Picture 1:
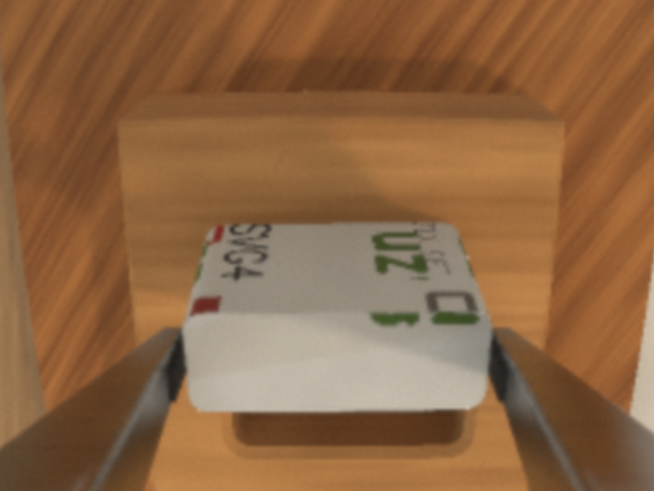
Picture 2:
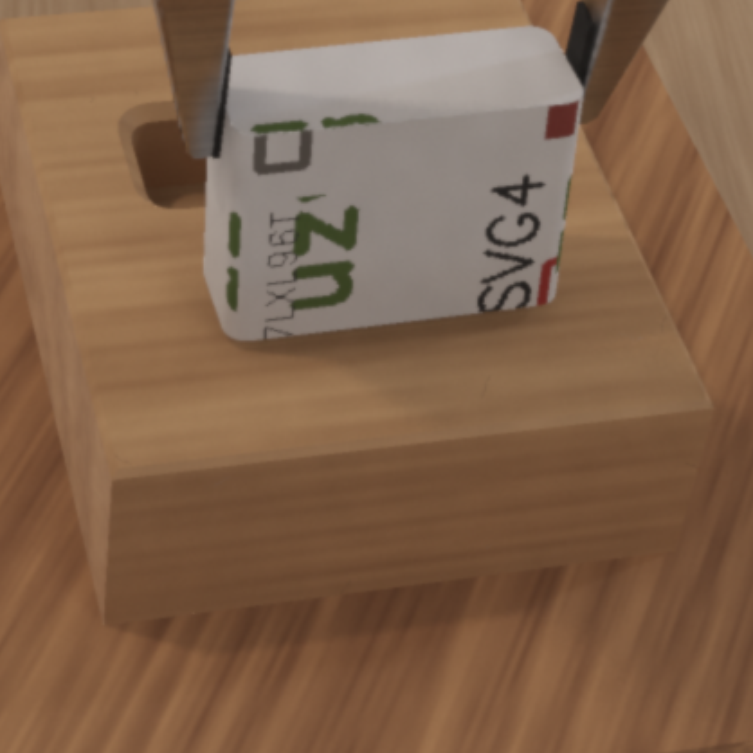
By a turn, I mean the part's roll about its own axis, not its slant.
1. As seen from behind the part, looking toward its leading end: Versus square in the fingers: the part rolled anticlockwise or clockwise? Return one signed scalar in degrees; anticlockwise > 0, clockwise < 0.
0
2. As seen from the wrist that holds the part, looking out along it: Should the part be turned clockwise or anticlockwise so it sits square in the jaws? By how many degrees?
0°
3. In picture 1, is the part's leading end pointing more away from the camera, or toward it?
away
